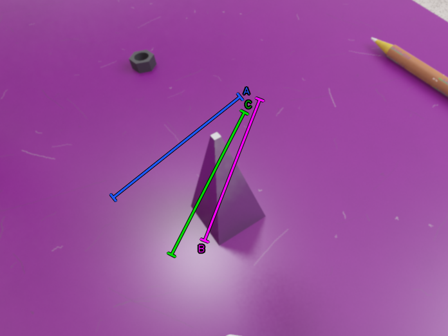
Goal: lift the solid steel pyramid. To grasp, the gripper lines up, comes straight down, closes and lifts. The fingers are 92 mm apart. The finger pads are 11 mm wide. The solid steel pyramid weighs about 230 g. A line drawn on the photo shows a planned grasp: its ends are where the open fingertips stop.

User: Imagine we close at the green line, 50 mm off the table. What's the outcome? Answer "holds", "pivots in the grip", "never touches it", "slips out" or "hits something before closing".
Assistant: holds
